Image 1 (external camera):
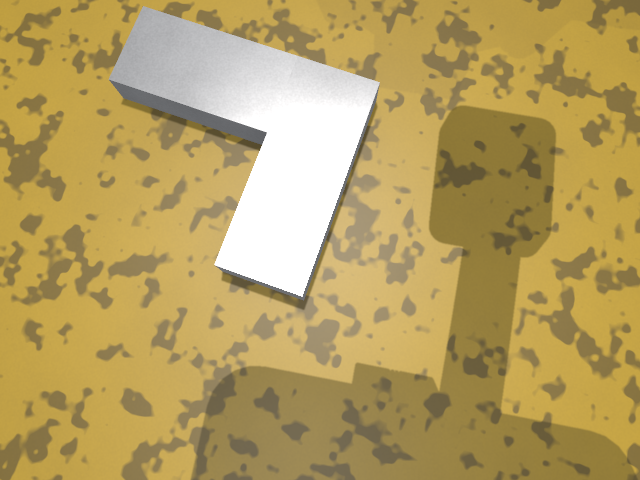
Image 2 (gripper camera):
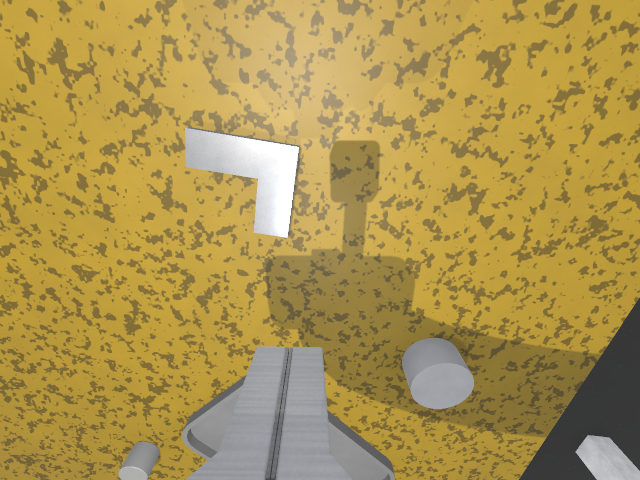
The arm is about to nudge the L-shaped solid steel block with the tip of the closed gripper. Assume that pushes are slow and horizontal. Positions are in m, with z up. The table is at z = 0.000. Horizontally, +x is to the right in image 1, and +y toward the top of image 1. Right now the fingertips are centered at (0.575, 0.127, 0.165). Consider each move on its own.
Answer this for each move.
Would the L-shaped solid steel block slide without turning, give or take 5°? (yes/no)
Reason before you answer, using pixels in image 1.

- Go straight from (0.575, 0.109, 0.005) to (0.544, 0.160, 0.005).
Center of mass: (260, 133)
Path: (371, 313) to (275, 157)
The line of the push goes through the center of mass.
The fingertip meets that side 39° from head-on, so it slides along it, and the force ends up left of the center of mass.
That turns it clockwise.
Answer: no

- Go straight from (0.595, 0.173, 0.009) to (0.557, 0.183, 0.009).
Center of mass: (260, 133)
Path: (430, 115) to (312, 86)
Looking along the push, its line passes 0.019 m right of the center of mass.
Pushing on the right turns it counterclockwise.
Answer: no

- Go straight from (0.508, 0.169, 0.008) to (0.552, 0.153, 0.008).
Center of mass: (260, 133)
Path: (163, 129) to (298, 175)
Looking along the push, its line passes 0.010 m right of the center of mass.
Pushing on the right turns it counterclockwise.
Answer: no
